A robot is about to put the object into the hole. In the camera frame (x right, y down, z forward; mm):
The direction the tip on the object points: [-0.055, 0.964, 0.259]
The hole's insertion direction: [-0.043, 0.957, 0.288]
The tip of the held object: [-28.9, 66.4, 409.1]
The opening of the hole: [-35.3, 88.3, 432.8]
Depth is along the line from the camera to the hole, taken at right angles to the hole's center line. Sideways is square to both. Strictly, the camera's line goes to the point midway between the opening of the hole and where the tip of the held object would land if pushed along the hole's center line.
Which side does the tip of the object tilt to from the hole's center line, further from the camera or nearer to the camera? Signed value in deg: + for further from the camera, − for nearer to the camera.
-2

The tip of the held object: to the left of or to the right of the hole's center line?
right

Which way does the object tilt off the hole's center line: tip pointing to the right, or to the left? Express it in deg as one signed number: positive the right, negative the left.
-1

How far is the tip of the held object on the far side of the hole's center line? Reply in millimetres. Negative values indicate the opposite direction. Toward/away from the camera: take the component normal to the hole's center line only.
-16.7
